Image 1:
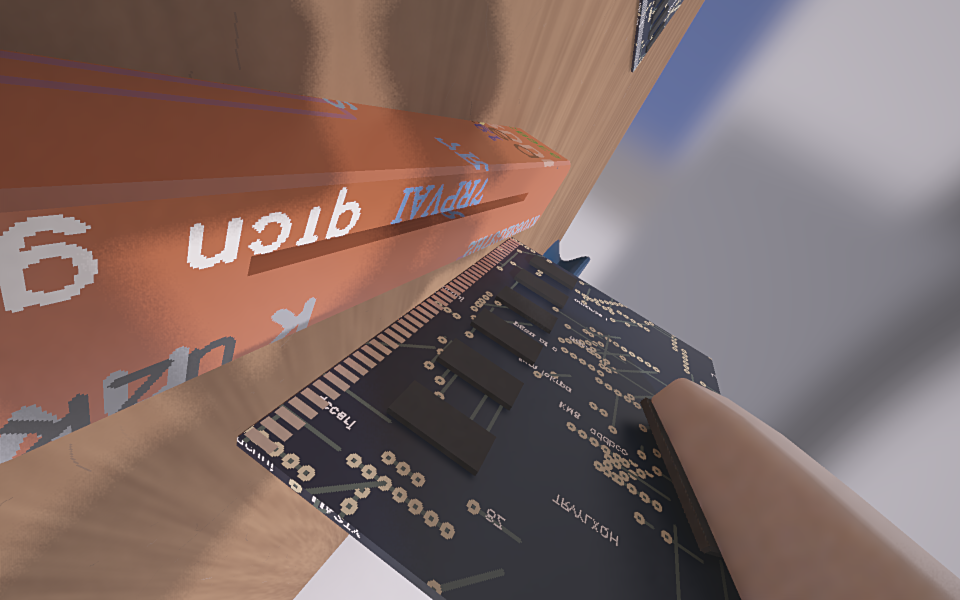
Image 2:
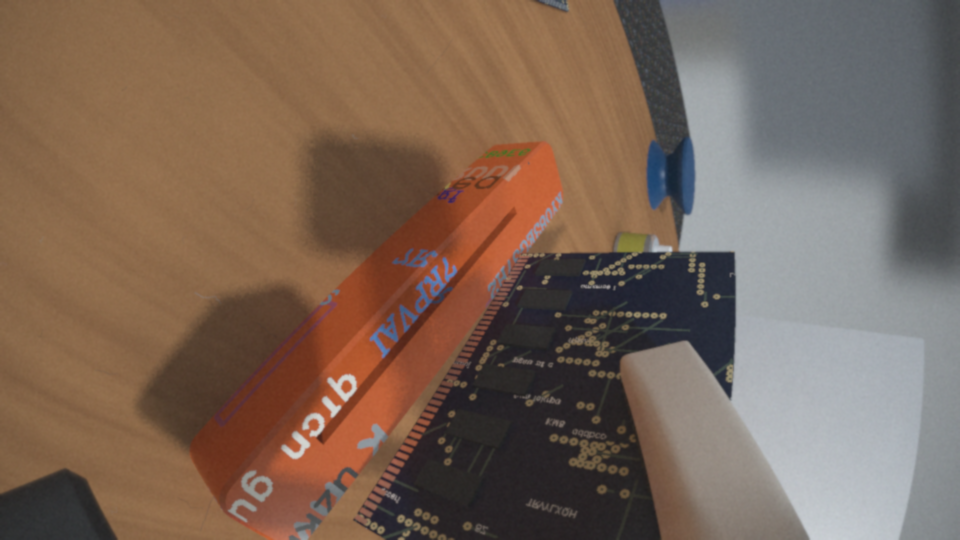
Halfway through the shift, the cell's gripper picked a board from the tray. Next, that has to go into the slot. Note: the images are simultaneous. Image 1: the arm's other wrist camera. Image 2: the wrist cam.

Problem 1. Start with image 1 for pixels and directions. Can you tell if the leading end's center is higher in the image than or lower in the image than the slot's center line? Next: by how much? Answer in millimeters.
lower, 14.2 mm

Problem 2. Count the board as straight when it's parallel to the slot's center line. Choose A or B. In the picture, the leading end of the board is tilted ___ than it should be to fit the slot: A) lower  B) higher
A

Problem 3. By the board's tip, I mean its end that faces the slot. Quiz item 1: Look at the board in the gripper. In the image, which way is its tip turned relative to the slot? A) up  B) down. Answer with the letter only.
B

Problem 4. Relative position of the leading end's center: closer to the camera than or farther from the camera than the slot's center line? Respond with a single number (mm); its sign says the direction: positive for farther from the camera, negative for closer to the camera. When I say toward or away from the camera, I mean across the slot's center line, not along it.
-4.7

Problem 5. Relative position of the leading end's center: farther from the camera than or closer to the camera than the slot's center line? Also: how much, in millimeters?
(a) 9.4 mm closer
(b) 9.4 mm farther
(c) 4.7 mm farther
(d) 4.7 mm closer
d

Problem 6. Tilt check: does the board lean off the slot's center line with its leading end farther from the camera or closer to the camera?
closer

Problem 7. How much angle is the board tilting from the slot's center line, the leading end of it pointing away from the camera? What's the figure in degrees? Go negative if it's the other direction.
-3.3
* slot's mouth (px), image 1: [450, 215]
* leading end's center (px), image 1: [439, 290]
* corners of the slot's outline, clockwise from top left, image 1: [258, 254], [527, 192], [522, 201], [254, 274]
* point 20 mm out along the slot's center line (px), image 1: [521, 268]
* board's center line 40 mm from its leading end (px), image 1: [606, 399]
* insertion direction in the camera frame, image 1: [-0.77, -0.61, 0.19]
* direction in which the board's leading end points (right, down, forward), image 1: [-0.83, -0.54, 0.14]
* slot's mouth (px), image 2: [435, 304]
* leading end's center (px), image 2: [453, 365]
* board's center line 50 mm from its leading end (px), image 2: [645, 392]
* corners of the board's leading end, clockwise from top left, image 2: [517, 257], [519, 261], [361, 513], [357, 511]
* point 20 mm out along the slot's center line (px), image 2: [494, 316]
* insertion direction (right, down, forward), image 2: [-0.81, -0.10, 0.58]
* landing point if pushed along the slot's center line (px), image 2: [426, 356]
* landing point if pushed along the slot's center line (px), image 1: [404, 262]
